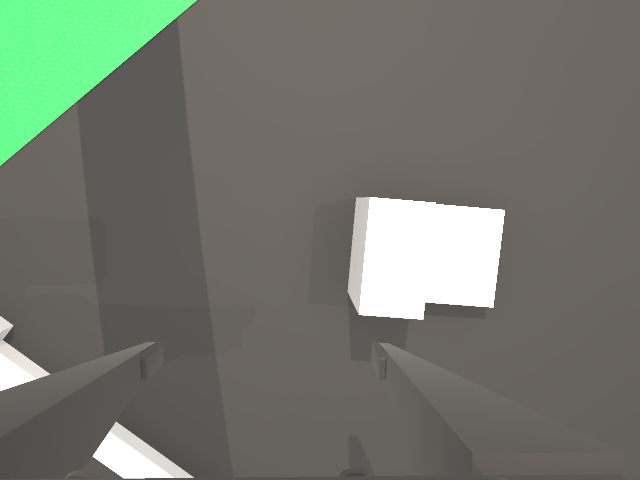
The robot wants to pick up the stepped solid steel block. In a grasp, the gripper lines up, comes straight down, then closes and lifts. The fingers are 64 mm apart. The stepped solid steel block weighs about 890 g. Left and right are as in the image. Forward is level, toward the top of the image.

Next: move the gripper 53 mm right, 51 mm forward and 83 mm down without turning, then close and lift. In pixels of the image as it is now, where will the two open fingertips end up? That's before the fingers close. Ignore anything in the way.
[323, 190] and [453, 192]

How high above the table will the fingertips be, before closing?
30 mm

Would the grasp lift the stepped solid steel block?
No
